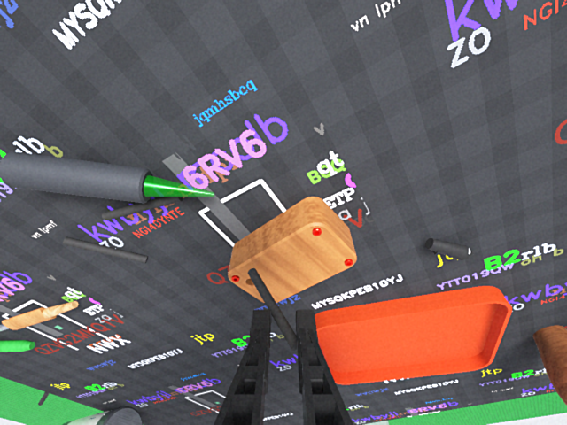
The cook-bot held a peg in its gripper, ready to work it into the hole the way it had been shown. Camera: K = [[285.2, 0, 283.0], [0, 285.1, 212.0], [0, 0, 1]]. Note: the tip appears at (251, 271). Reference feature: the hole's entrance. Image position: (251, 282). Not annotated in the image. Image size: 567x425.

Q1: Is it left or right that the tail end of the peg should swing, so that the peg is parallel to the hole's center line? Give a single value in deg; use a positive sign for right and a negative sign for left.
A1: -29
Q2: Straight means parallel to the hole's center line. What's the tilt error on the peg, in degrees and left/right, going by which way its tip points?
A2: 29° left
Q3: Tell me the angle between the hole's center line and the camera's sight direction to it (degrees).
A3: 53
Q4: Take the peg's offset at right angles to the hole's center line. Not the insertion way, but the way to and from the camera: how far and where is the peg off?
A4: 12.2 mm too close to the camera
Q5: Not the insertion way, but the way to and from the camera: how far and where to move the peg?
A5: 12.2 mm farther from the camera
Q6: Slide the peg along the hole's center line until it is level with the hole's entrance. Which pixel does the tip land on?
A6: (252, 268)
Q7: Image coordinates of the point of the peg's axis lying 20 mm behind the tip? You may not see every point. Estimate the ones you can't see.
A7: (268, 300)
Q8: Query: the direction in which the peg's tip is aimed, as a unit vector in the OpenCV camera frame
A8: [-0.49, -0.56, 0.67]
